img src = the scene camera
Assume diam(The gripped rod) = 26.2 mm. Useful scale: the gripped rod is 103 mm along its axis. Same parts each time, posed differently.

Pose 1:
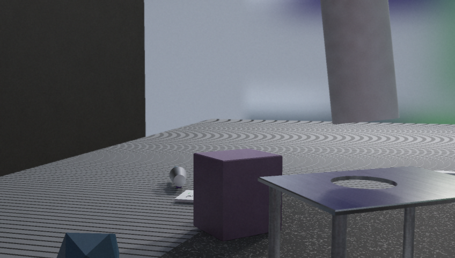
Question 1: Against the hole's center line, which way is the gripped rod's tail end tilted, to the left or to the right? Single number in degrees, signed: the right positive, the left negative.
-7

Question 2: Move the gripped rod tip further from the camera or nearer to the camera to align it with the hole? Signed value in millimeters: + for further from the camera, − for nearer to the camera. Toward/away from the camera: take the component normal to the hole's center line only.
0.1
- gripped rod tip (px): [365, 120]
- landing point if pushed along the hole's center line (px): [363, 182]

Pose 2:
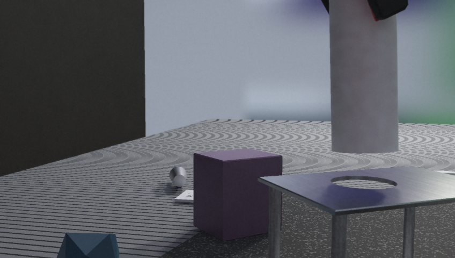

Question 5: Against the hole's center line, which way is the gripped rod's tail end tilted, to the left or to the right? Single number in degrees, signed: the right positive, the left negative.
-3
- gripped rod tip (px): [364, 150]
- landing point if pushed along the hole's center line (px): [363, 182]
